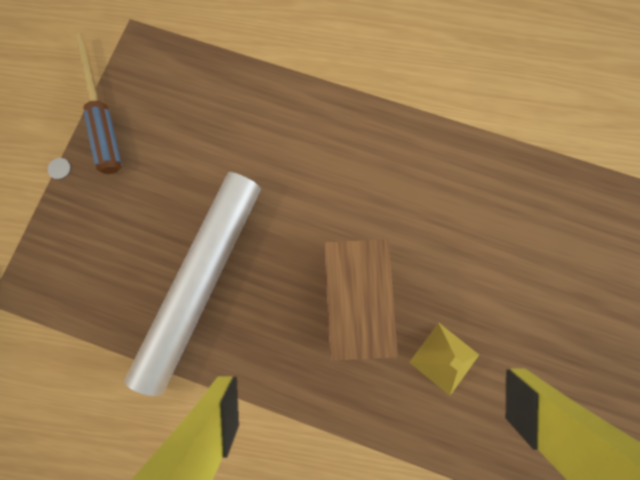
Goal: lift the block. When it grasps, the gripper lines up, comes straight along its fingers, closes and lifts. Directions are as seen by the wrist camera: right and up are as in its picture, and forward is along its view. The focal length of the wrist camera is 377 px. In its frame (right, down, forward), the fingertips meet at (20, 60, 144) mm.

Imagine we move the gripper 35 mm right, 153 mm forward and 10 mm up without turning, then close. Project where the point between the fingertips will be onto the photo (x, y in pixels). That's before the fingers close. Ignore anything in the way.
(388, 303)

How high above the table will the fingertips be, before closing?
41 mm

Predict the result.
It's held firmly, and lifts cleanly.

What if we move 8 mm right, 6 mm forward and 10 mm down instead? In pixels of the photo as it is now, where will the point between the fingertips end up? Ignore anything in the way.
(390, 416)

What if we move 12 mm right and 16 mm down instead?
(402, 438)

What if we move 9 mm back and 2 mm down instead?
(375, 412)

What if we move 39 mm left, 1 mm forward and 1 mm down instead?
(269, 398)

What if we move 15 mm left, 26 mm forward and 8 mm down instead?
(331, 391)

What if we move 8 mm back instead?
(374, 406)

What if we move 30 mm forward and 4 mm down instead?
(362, 378)
